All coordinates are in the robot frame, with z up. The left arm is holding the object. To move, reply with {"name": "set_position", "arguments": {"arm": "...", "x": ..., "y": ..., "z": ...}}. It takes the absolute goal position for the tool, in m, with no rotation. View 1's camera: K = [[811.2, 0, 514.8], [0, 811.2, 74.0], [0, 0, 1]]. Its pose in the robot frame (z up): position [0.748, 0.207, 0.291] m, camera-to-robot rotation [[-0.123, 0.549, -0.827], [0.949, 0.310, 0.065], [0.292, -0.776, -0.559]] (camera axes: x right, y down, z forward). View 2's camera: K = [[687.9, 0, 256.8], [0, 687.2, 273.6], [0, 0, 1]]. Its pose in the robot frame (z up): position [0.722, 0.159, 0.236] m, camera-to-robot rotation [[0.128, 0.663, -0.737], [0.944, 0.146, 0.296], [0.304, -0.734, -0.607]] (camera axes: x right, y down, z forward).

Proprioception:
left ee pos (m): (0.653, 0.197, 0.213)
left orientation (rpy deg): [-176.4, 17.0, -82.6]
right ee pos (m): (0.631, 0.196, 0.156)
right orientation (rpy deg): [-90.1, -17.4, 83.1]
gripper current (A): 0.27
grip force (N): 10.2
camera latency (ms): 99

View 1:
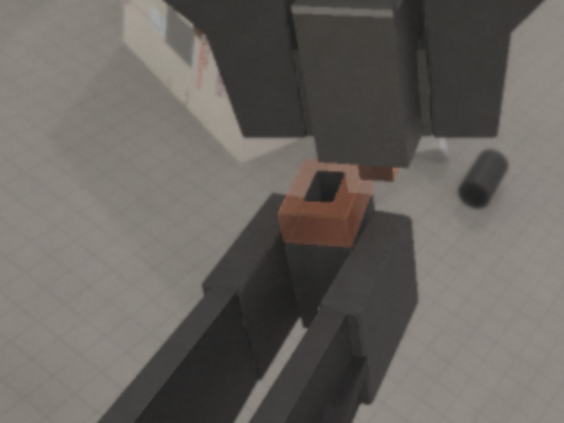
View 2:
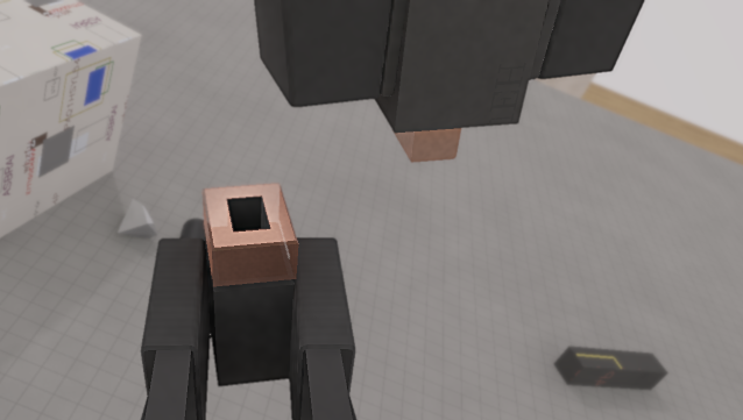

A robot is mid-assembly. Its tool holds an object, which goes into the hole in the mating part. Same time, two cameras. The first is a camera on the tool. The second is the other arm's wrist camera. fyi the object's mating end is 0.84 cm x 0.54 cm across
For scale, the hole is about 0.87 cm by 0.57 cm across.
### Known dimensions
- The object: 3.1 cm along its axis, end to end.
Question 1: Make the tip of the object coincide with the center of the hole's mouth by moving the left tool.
{"name": "set_position", "arguments": {"arm": "left", "x": 0.635, "y": 0.186, "z": 0.186}}
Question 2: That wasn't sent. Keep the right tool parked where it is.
{"name": "set_position", "arguments": {"arm": "right", "x": 0.631, "y": 0.196, "z": 0.156}}
